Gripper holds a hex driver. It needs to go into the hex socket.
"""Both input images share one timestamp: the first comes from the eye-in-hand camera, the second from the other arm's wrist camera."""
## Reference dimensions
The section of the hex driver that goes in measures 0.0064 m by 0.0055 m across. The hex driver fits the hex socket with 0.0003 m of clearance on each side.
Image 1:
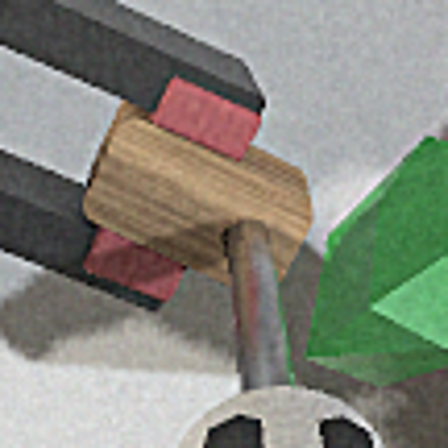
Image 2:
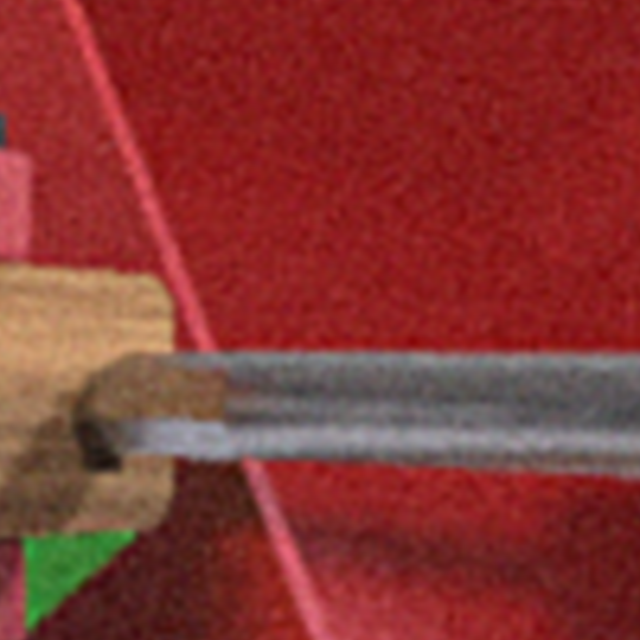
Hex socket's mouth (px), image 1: [244, 242]
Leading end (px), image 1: [248, 236]
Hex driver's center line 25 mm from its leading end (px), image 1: [256, 300]
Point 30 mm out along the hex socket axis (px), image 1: [250, 317]
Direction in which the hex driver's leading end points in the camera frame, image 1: [0.04, -0.49, 0.87]
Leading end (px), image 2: [115, 402]
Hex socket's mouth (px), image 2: [104, 424]
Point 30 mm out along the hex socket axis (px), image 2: [548, 431]
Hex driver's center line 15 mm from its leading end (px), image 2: [326, 407]
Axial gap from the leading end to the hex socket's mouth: 0.9 mm
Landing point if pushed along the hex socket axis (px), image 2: [104, 402]
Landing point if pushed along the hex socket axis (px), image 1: [248, 234]
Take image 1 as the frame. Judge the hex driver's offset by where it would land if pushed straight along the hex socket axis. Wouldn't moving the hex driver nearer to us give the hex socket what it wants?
No
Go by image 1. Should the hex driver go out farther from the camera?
Yes
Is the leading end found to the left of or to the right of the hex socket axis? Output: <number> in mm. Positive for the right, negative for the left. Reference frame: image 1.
0.8
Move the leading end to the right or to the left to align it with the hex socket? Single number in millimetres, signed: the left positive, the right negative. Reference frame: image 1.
0.8
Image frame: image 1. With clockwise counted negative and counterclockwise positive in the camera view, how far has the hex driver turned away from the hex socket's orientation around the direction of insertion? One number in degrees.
+17°
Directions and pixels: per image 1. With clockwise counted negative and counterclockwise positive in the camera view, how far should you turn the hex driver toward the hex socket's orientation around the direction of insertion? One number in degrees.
-17°
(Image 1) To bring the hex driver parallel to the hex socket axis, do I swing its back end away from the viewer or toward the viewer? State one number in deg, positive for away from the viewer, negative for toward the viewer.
-1
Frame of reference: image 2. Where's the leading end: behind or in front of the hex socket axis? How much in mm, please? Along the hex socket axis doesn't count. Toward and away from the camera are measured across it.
0.0 mm
